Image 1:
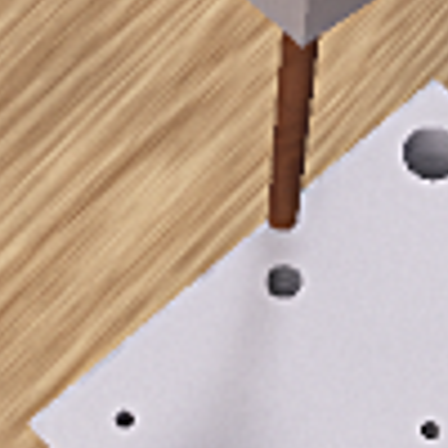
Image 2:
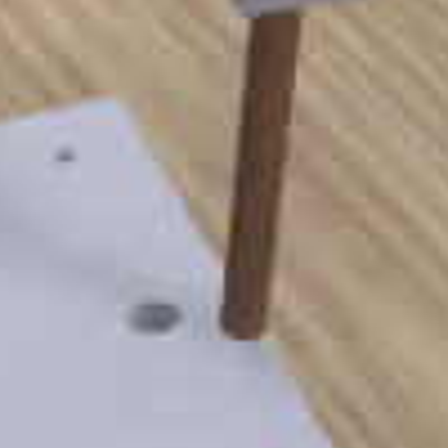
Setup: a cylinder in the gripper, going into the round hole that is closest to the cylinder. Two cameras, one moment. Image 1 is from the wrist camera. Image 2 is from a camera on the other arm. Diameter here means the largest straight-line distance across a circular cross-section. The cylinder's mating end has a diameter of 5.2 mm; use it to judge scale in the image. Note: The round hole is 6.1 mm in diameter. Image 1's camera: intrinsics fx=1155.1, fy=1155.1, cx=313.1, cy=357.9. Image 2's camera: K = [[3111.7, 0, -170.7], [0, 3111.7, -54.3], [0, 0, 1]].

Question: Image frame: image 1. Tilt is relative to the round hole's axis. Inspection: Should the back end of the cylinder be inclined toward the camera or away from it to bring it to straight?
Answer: The back end should be inclined 11° toward the camera.
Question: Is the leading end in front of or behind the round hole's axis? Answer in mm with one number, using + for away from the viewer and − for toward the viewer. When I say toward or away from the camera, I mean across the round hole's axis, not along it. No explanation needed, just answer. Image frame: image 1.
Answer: 11
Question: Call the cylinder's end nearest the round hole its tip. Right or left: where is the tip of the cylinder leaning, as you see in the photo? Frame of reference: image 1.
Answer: left
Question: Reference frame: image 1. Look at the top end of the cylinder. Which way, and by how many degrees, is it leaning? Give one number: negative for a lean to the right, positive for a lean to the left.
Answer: -5°
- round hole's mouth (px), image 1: (284, 281)
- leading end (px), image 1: (282, 218)
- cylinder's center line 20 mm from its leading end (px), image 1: (290, 142)
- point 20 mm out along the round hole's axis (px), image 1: (280, 233)
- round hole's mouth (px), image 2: (153, 317)
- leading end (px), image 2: (243, 324)
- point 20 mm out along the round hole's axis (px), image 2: (137, 168)
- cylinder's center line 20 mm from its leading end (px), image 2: (257, 190)
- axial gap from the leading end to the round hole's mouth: 2 mm
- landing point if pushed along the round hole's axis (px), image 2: (244, 336)
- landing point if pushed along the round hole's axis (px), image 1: (282, 222)
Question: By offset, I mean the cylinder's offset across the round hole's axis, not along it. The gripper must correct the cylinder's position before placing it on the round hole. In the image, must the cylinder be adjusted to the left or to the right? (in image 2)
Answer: To the left
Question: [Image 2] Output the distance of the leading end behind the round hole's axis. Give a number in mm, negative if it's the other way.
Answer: -5
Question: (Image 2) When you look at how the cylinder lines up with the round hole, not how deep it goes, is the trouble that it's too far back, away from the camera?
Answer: No
